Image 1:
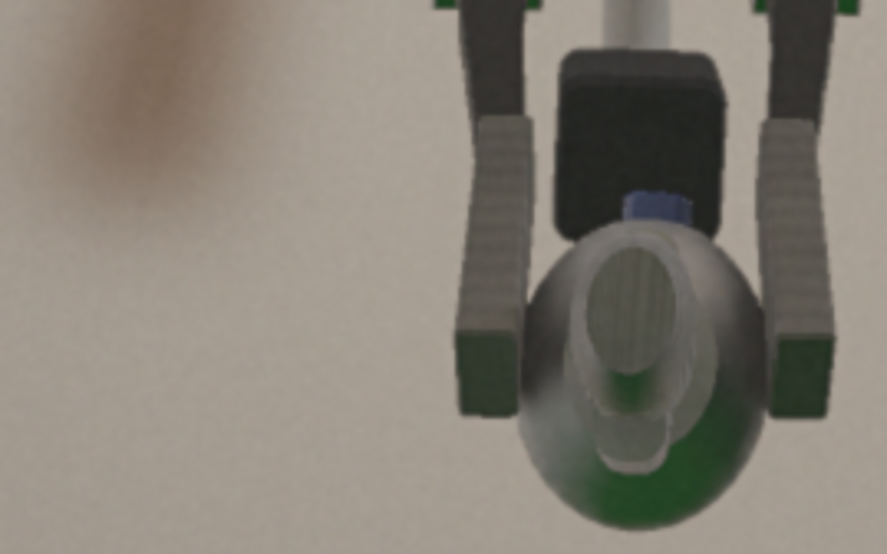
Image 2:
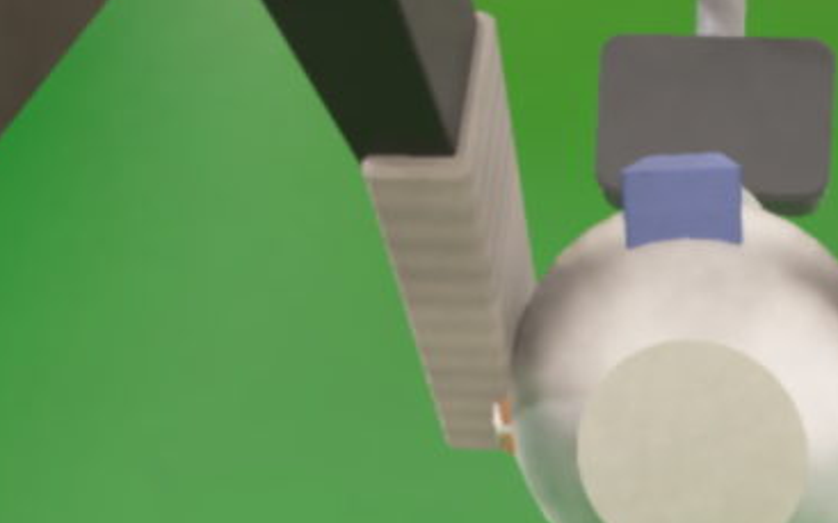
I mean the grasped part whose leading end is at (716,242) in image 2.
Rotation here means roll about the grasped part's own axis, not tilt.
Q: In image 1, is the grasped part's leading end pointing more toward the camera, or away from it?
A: Toward
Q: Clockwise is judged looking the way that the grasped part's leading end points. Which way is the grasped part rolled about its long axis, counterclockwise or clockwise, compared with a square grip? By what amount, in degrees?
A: Counterclockwise, 4 degrees
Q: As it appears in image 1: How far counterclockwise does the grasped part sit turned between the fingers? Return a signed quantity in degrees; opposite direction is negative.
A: -4
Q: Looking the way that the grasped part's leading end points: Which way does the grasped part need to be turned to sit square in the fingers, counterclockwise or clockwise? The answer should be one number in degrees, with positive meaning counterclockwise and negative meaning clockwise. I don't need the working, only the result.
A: -4
